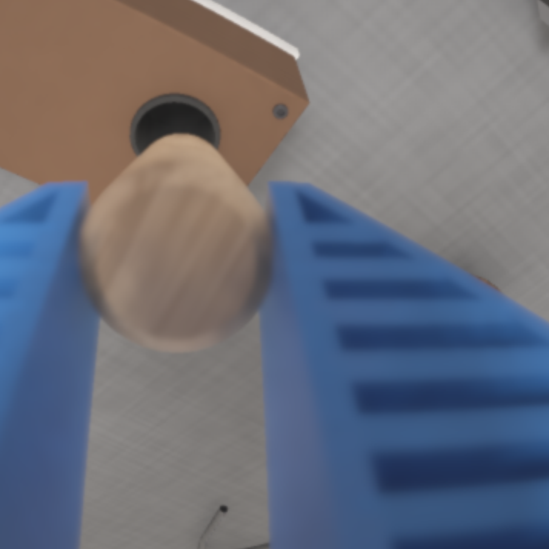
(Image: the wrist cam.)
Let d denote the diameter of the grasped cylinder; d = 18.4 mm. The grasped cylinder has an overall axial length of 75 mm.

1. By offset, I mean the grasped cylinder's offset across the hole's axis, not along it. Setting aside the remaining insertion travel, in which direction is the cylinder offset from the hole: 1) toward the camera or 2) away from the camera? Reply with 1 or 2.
1

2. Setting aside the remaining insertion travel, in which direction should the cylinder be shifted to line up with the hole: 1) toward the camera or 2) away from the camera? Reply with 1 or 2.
2

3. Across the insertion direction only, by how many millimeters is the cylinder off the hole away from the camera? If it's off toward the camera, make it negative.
-9.0 mm

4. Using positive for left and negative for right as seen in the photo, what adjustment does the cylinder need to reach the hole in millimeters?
+1.9 mm

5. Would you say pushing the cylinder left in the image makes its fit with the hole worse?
No

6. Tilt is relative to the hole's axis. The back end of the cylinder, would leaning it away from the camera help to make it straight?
Yes
